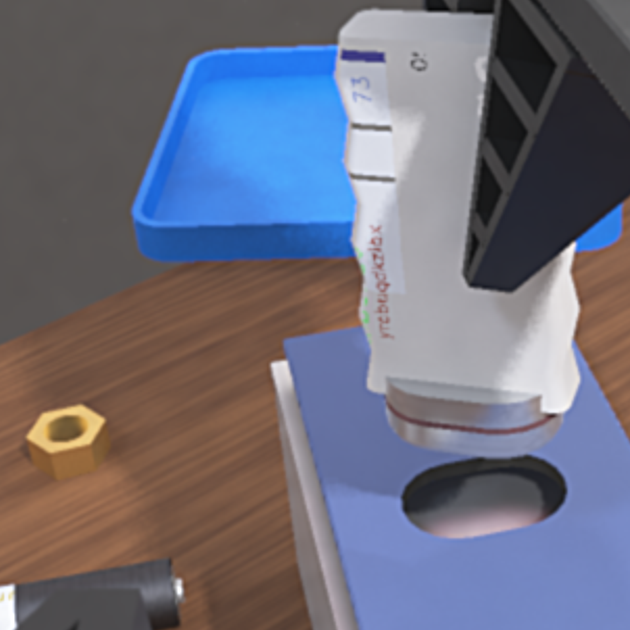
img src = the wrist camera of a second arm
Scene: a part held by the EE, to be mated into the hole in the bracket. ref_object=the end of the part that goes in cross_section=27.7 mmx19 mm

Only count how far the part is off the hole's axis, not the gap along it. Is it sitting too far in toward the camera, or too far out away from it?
Too far in toward the camera

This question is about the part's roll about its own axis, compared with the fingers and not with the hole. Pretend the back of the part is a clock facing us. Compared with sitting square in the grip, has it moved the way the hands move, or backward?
It has moved the way the hands move, 30°.

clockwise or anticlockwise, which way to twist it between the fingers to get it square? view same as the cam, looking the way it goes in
anticlockwise

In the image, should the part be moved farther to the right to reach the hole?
Yes

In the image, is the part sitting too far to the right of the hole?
No

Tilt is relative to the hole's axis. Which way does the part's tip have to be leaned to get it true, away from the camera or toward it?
Away

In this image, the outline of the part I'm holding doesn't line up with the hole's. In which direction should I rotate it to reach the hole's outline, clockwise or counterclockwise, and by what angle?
Counterclockwise, 30°.
